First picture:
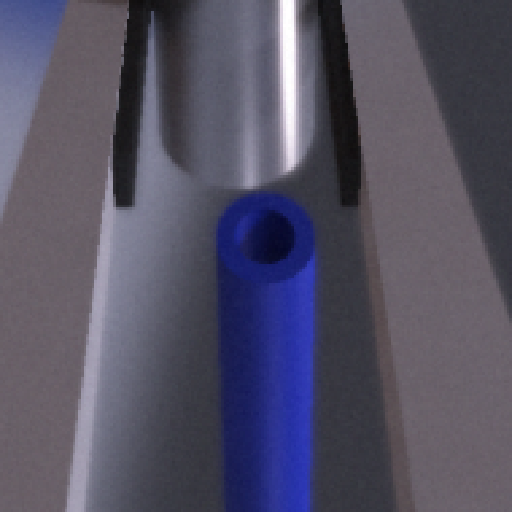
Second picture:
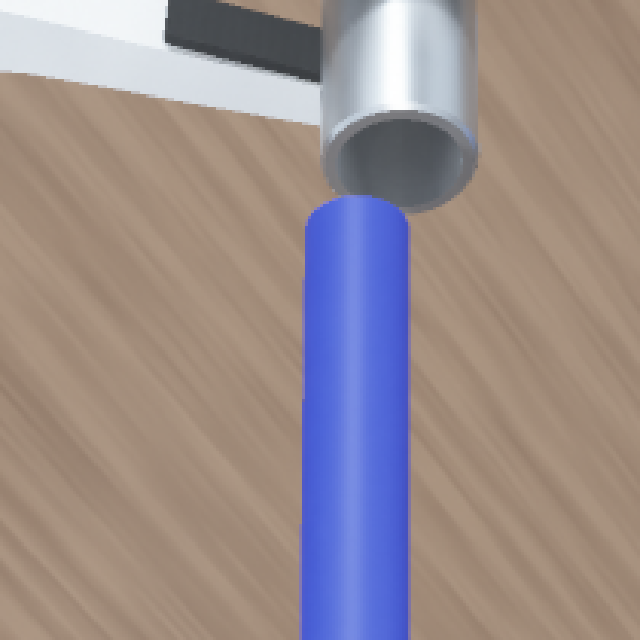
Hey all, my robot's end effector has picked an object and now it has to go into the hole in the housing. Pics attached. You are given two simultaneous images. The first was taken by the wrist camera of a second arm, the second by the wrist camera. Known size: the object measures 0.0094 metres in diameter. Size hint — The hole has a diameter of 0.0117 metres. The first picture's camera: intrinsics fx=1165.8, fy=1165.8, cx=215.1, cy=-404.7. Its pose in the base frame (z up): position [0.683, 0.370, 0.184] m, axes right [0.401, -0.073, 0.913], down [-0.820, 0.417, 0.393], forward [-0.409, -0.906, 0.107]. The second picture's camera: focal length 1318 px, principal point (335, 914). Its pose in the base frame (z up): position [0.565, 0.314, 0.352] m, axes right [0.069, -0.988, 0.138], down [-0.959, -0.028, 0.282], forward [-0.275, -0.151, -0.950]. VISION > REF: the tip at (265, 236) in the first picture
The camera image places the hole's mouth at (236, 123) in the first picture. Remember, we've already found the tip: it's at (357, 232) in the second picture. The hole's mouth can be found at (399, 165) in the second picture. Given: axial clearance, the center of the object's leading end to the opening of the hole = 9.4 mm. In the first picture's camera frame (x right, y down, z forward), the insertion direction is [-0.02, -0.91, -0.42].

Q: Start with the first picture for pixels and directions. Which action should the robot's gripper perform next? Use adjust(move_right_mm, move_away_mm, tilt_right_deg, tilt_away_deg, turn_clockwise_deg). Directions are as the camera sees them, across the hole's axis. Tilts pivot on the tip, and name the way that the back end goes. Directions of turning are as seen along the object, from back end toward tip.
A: adjust(-2.7, 4.6, 0, 0, 0)

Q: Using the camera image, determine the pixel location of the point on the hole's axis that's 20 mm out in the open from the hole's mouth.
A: (237, 265)

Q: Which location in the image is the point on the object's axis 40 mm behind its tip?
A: (266, 489)

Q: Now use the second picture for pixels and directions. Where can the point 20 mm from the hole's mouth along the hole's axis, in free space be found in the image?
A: (399, 365)

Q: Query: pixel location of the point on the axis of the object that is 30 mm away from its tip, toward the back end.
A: (355, 551)

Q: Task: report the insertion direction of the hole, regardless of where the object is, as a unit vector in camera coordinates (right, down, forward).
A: [0.01, -0.99, 0.15]

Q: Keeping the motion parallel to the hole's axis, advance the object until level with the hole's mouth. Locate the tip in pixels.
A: (357, 137)

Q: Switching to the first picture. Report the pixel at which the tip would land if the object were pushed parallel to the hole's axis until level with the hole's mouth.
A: (265, 165)

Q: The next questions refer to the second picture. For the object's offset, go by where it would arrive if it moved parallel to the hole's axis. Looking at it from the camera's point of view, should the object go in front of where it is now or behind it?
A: behind

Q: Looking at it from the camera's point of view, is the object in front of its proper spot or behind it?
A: front
